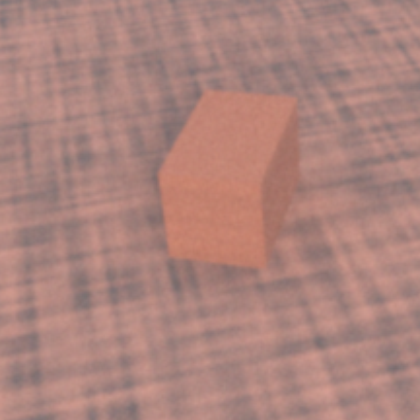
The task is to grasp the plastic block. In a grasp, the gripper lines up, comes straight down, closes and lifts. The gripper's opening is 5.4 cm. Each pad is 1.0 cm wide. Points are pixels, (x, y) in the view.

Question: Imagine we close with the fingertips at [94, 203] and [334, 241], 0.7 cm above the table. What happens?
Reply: It's held firmly, and lifts cleanly.
